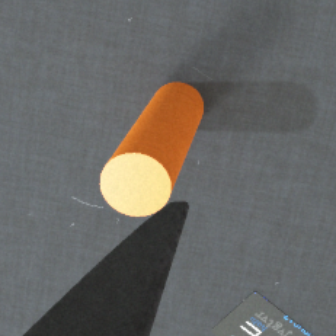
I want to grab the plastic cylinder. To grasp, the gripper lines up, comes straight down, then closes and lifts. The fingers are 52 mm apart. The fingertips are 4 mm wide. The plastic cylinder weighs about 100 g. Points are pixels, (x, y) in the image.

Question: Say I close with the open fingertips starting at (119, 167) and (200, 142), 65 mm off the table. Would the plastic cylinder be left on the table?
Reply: No.
